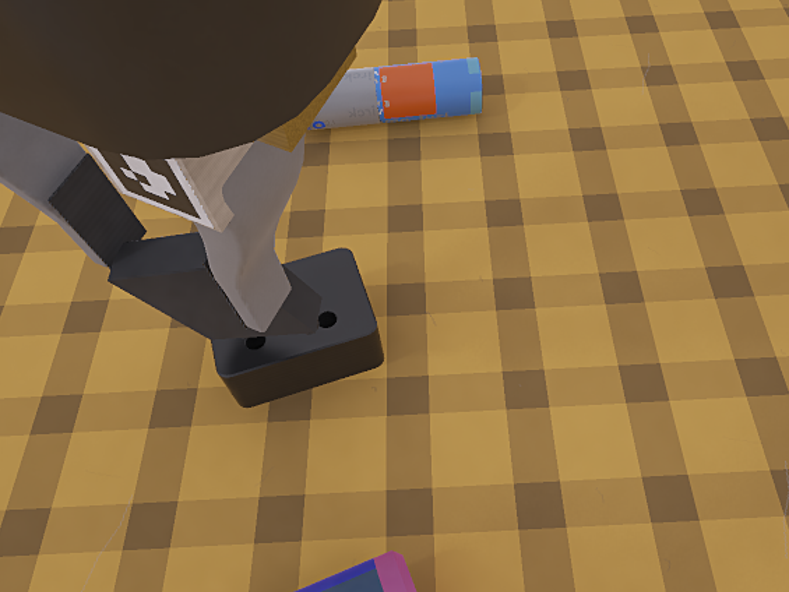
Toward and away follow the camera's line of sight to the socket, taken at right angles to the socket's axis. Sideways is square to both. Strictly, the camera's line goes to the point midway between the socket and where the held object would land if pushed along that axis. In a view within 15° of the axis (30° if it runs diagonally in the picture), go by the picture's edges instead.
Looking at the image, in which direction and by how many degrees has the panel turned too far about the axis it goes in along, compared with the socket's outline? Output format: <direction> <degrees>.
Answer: clockwise 26
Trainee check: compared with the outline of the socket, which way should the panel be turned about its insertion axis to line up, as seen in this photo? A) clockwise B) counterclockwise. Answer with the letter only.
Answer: B
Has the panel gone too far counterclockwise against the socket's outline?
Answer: No
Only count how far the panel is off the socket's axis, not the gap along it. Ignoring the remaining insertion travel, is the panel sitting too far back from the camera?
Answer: No.
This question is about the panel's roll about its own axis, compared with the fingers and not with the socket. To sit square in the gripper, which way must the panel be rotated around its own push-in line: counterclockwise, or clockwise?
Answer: It must be rotated clockwise, by 20 degrees.
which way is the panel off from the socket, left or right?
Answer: left
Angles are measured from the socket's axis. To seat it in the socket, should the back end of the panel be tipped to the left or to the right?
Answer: right
